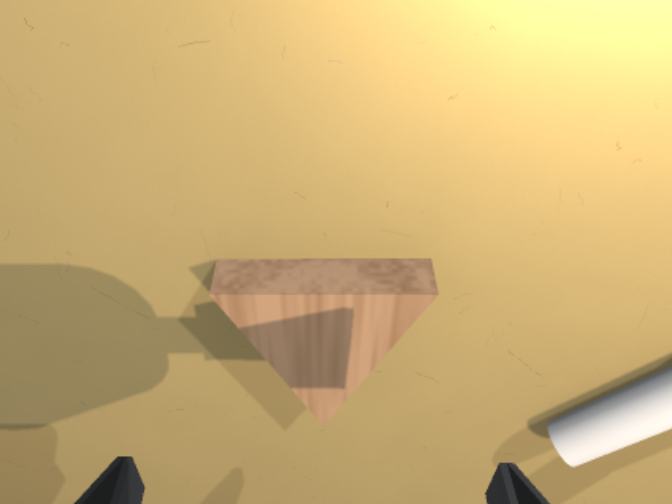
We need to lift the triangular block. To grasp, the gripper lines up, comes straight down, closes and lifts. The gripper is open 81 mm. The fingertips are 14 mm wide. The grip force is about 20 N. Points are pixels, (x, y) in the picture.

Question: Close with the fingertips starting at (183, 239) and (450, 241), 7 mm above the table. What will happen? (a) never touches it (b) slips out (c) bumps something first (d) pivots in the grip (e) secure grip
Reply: a
